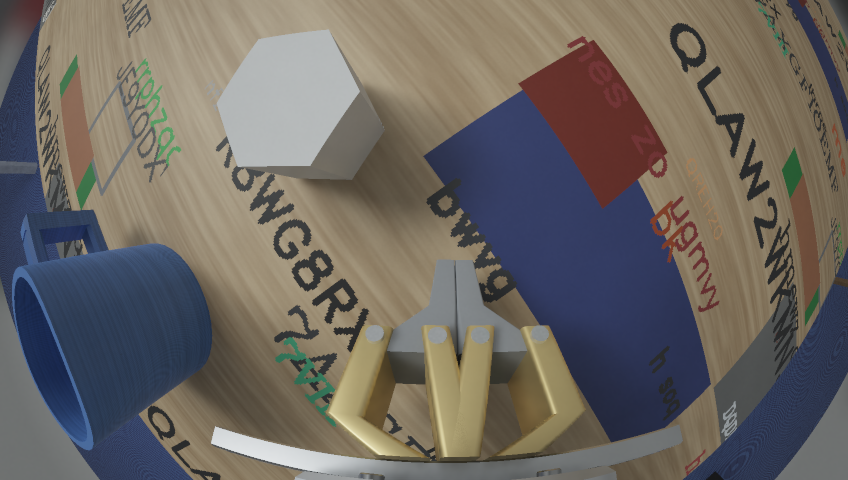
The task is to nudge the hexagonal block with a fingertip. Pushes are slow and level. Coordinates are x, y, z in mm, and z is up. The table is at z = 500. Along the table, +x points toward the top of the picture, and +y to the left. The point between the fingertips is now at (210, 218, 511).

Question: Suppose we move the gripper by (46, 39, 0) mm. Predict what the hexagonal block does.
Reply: It slides along with almost no turn.
